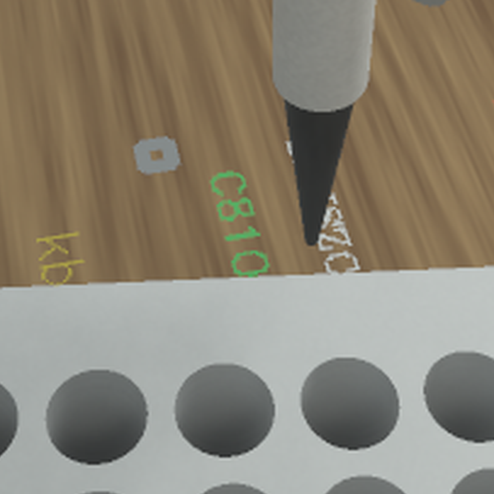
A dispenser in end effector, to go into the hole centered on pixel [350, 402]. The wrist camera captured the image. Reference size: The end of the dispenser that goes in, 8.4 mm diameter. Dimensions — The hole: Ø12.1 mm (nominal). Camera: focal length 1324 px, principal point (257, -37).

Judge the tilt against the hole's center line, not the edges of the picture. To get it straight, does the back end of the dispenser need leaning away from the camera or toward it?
Away from the camera
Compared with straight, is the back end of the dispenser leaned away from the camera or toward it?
Toward the camera
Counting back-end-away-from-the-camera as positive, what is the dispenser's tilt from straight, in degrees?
-2 degrees
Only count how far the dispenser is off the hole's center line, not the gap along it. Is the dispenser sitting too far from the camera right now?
Yes
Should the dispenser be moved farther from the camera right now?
No
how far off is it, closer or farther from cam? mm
farther, 13.7 mm
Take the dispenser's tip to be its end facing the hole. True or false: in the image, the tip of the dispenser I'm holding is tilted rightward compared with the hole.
True
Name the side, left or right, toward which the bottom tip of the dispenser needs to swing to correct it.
left
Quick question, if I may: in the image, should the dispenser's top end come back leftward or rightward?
It should come back 3° rightward.
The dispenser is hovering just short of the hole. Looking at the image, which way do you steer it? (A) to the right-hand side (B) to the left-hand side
A
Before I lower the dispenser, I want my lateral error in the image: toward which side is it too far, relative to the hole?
The left.
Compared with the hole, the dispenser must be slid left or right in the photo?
Right
